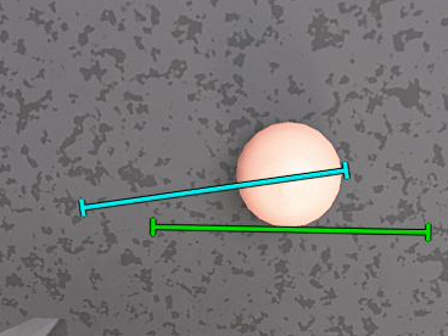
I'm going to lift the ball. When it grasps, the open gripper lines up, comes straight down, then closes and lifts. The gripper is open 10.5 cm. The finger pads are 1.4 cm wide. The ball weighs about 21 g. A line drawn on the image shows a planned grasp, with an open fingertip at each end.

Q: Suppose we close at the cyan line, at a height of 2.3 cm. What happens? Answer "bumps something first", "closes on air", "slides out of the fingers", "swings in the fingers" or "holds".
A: holds
